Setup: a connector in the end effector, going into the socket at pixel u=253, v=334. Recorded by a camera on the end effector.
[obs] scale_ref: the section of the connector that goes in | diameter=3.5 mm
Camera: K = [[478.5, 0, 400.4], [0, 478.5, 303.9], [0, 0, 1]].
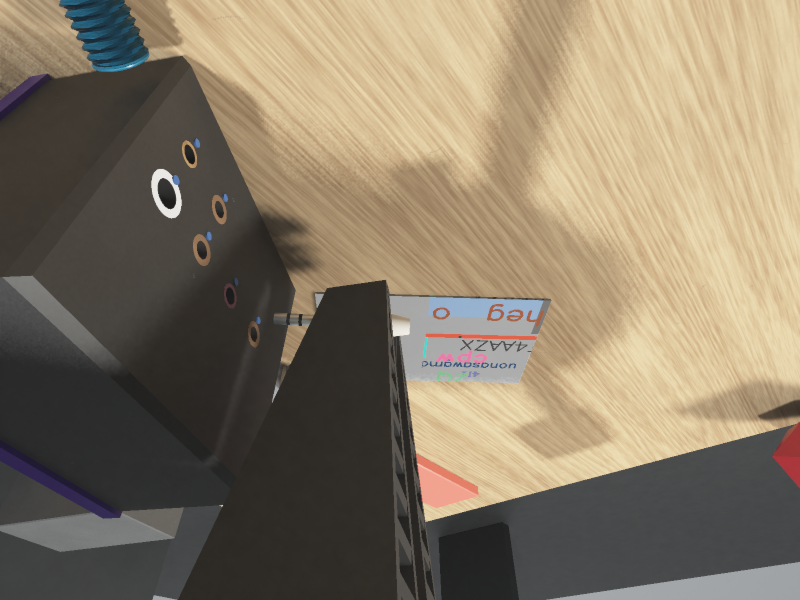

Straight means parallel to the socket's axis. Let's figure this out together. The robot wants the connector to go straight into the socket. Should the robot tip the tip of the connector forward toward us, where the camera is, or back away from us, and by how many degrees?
Back away from us, 8 degrees.
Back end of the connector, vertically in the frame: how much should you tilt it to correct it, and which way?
10°, up
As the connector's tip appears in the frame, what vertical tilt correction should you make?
Tip tilted down
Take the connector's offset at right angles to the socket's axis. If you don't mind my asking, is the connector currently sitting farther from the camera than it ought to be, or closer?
farther
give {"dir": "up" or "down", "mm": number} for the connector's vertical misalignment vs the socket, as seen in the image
{"dir": "up", "mm": 4}
